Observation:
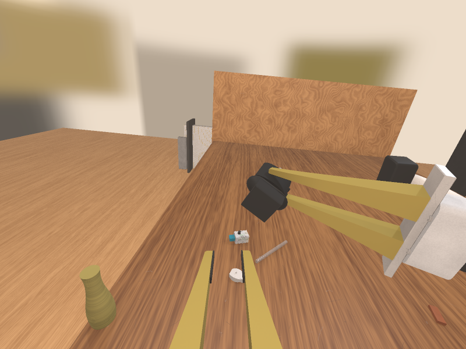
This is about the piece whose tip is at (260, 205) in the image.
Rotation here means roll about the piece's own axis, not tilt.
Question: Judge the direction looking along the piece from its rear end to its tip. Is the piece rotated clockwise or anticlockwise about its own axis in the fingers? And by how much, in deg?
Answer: 26.5 degrees anticlockwise
